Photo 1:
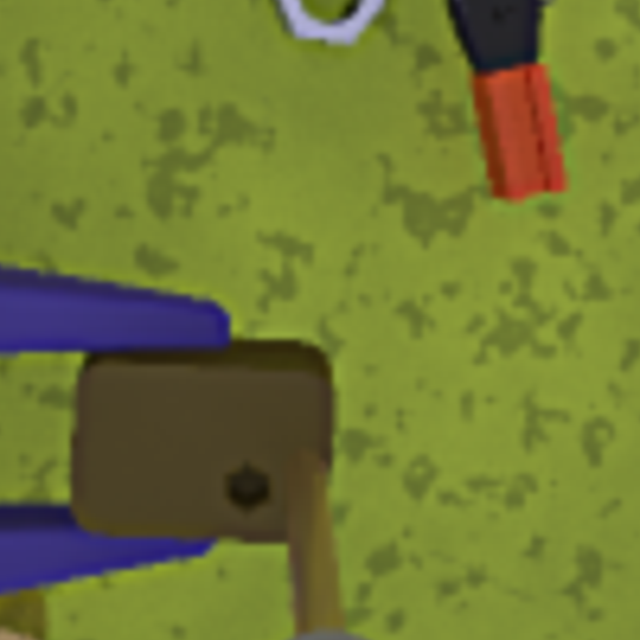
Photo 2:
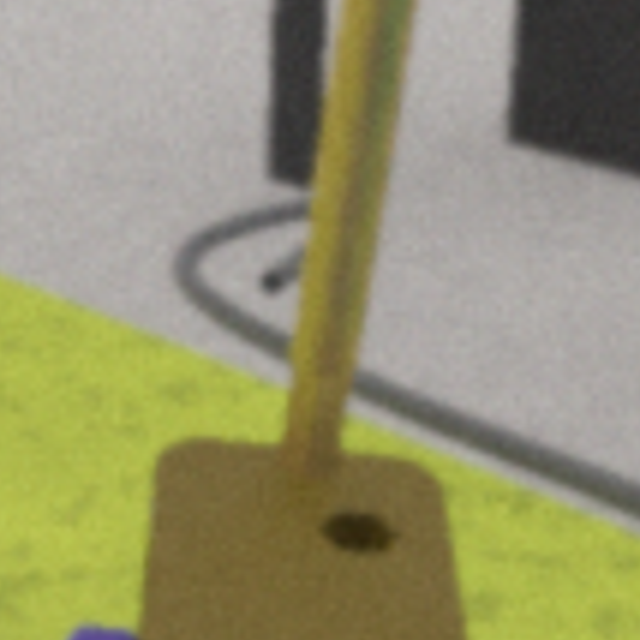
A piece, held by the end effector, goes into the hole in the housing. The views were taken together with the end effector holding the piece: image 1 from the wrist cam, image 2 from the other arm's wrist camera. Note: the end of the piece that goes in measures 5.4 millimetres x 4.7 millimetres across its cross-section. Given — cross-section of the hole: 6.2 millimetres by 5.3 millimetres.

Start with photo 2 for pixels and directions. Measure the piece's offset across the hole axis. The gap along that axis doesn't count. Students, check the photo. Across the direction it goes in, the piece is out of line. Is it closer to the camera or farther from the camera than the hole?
Farther
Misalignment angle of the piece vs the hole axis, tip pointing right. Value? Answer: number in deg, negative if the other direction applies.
1
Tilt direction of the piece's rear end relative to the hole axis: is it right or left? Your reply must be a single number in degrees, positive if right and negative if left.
-1
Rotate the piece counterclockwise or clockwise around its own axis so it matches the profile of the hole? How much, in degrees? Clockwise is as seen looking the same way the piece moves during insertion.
Unclear from this view: somewhere between 28 degrees clockwise and 6 degrees counterclockwise. I'd look again from closer, or from another side.
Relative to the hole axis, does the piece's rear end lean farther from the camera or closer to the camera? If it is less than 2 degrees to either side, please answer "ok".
ok
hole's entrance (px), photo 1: [247, 489]
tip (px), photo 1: [304, 465]
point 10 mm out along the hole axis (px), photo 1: [247, 515]
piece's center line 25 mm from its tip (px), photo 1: [310, 530]
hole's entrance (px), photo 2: [359, 528]
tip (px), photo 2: [308, 464]
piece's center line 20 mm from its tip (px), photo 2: [341, 246]
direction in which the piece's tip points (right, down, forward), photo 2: [-0.12, 0.78, 0.62]
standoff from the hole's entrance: 1 mm
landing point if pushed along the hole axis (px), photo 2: [306, 470]
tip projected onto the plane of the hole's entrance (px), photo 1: [304, 464]
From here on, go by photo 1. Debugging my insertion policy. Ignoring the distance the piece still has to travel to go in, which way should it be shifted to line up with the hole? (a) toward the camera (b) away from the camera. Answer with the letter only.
b
